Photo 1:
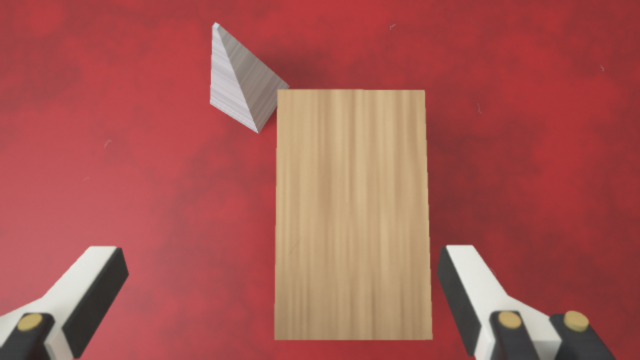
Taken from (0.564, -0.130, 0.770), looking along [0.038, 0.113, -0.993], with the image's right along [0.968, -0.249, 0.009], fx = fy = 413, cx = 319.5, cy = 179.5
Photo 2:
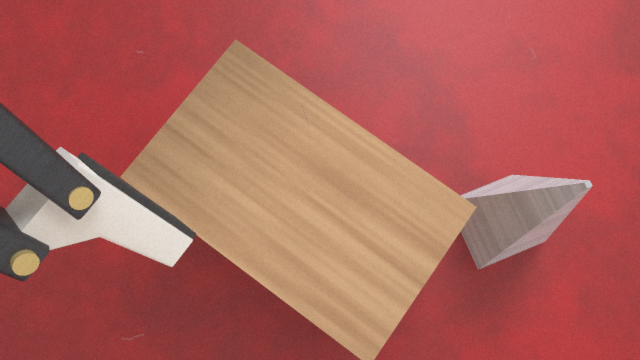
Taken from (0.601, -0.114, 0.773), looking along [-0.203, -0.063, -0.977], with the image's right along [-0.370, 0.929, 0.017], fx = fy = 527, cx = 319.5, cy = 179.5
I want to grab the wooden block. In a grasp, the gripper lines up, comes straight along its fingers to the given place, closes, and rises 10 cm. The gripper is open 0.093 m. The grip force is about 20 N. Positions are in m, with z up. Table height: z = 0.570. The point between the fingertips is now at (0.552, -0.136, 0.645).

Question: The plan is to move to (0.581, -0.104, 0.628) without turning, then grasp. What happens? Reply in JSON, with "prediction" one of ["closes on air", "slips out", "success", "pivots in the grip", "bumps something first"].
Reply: {"prediction": "success"}

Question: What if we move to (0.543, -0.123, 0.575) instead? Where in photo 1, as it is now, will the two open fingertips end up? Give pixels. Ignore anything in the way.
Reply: (169, 225) and (368, 225)

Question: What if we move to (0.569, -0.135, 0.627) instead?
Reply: (198, 241) and (469, 240)

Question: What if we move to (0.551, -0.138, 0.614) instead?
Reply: (163, 259) and (413, 258)
